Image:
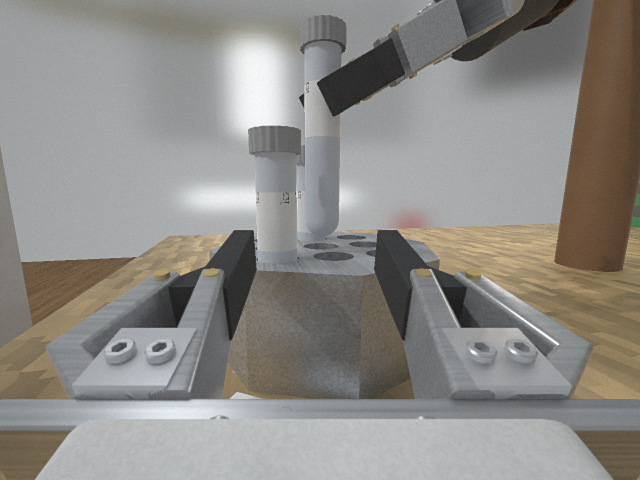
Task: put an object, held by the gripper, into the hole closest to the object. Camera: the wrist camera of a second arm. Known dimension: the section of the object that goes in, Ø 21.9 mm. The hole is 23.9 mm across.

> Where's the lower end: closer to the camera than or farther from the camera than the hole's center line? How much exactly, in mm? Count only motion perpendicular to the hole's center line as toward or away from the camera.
Unclear from this view: probably between 11.0 mm closer and 5.0 mm farther. I'd look again from closer, or from another side.
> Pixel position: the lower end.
(322, 235)
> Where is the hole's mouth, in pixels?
(321, 246)
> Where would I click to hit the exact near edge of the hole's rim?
(320, 249)
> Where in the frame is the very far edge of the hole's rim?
(321, 243)
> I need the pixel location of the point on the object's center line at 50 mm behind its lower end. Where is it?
(322, 157)
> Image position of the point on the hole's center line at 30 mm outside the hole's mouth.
(321, 201)
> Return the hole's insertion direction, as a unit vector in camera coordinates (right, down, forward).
[0.00, 0.98, 0.19]
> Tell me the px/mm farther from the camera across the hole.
0.3
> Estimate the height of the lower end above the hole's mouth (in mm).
7.8 mm
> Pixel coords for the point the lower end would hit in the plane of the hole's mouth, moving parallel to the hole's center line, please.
(322, 247)
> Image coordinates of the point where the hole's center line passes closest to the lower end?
(321, 234)
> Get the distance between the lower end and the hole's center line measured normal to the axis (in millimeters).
5.4 mm
